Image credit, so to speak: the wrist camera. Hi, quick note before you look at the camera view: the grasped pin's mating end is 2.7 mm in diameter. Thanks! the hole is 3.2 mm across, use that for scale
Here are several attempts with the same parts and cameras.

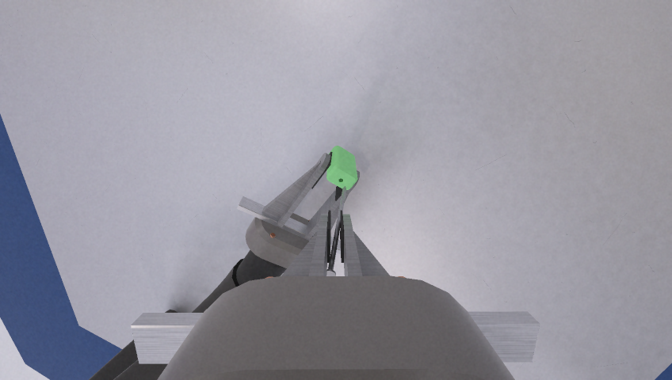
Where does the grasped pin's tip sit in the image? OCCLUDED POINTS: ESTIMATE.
[345, 186]

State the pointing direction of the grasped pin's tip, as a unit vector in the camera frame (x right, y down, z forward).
[0.12, -0.56, 0.82]

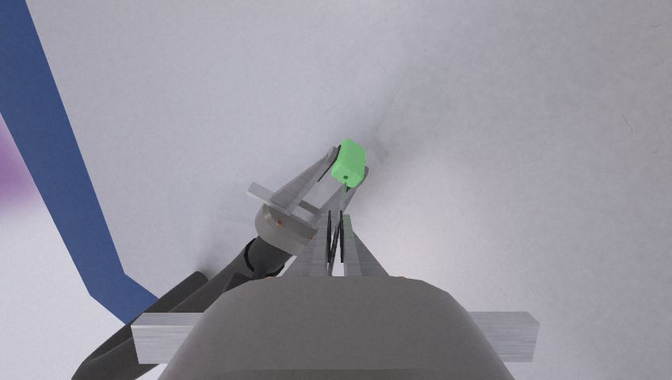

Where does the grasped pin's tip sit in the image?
[345, 181]

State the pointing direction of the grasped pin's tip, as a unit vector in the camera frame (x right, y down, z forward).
[0.13, -0.63, 0.76]

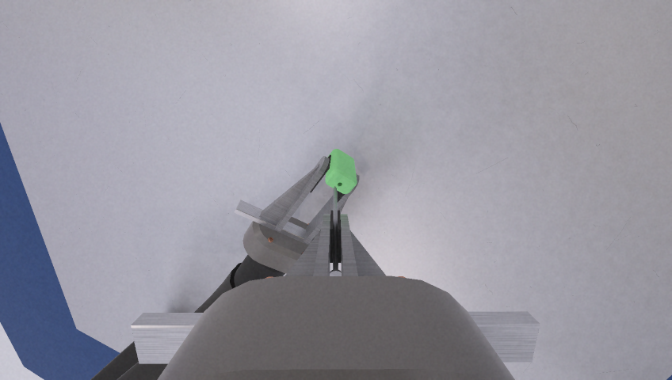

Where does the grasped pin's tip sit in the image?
[335, 186]

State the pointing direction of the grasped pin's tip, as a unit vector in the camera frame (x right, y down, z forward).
[-0.01, -0.55, 0.83]

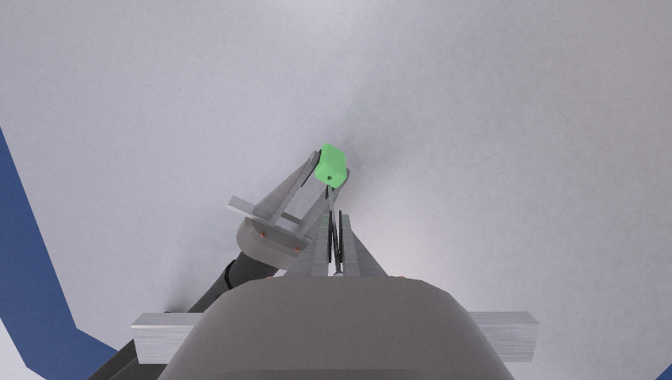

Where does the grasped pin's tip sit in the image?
[329, 184]

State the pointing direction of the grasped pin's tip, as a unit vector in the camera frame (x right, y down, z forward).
[-0.08, -0.59, 0.81]

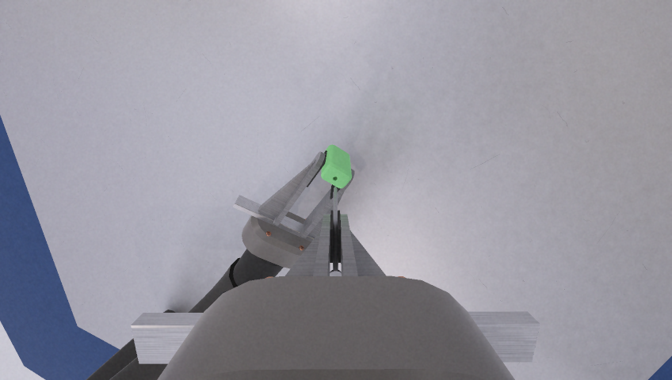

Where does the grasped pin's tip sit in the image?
[335, 186]

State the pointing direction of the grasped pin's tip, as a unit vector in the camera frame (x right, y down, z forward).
[0.00, -0.56, 0.83]

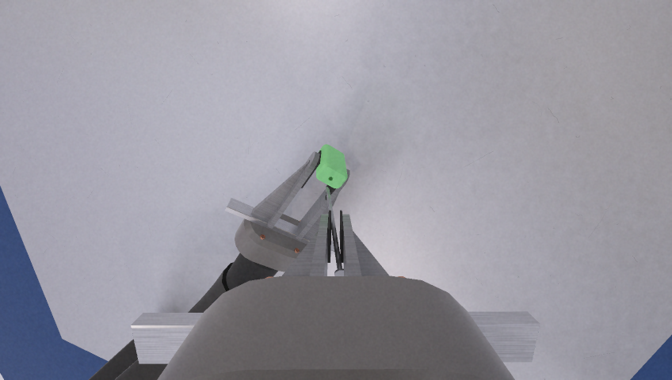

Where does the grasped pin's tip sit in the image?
[327, 186]

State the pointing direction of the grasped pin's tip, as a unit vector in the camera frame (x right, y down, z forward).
[-0.11, -0.55, 0.83]

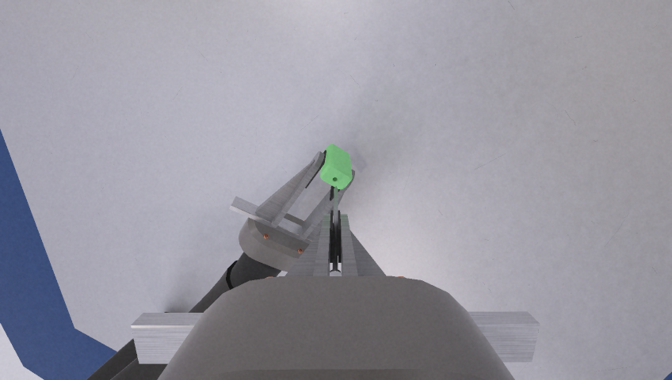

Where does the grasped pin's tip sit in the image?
[336, 186]

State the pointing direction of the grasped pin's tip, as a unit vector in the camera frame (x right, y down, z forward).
[0.01, -0.55, 0.83]

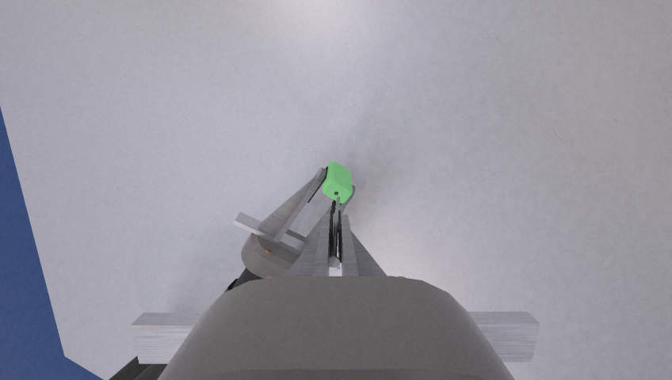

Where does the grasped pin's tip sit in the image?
[338, 196]

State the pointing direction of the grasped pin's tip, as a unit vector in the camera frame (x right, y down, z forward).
[0.04, -0.37, 0.93]
